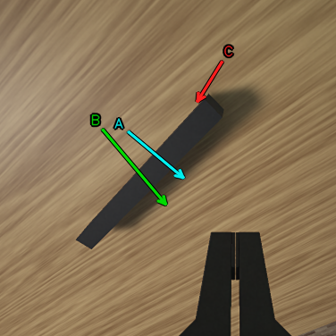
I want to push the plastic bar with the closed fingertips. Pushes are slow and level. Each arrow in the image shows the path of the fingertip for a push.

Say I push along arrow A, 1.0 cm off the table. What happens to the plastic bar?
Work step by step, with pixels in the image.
The push goes from (128, 132) to (183, 177).
In the image, it goes mostly right.
The center of mass is at (144, 179).
The push's line passes above the center of mass.
Pushing right, above the center of mass, turns it clockwise.
Answer: It slides, and turns clockwise by about 25° (seen from above).
